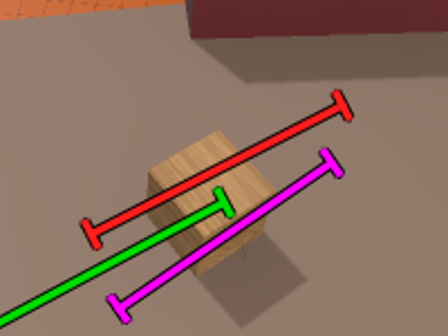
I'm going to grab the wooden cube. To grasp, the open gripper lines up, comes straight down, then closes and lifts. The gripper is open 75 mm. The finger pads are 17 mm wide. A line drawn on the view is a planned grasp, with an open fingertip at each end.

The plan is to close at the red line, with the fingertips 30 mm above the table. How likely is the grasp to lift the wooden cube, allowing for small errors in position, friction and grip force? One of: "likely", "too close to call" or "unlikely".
unlikely
